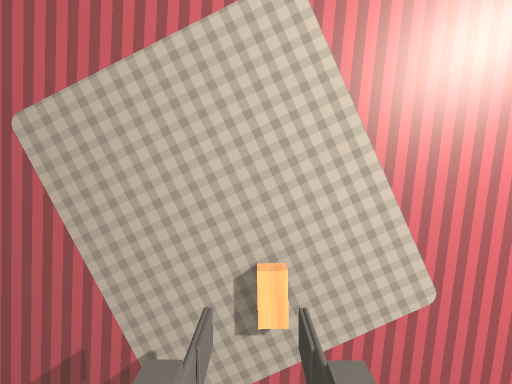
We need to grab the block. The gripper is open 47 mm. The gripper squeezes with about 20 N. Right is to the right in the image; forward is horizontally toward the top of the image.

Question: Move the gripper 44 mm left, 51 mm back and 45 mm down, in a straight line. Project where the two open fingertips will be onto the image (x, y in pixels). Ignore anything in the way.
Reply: (162, 359) and (227, 359)

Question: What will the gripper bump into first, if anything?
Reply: Nothing

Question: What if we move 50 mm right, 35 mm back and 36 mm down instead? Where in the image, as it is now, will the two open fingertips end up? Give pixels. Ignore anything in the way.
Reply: (294, 345) and (362, 346)

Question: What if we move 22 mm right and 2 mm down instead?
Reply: (252, 324) and (336, 324)

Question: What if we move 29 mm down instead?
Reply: (219, 301) and (291, 302)

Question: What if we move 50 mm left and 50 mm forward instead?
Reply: (118, 238) and (205, 238)

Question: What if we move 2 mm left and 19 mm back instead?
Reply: (210, 359) and (294, 360)

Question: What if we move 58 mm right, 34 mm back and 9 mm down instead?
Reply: (314, 373) and (393, 373)

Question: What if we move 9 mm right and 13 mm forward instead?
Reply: (229, 303) and (315, 304)
